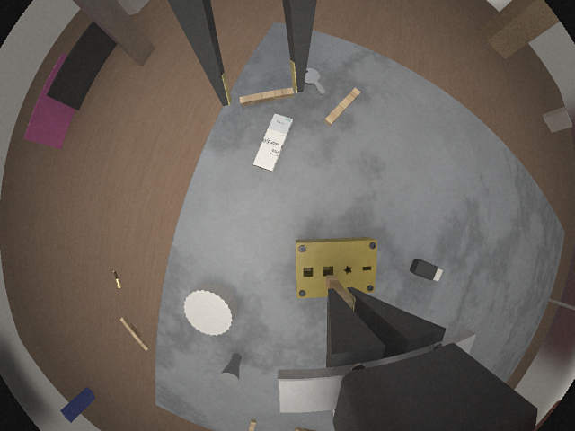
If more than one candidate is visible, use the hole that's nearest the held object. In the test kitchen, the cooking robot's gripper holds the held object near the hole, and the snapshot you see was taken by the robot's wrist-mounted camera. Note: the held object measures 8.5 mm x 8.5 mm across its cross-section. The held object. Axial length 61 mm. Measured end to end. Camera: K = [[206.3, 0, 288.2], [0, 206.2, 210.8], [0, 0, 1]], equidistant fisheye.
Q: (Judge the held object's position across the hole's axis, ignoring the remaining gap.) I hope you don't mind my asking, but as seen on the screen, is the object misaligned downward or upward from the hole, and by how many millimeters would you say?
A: Downward, 7 mm
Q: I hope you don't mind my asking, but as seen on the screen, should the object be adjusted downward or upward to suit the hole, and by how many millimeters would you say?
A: Upward, 7 mm
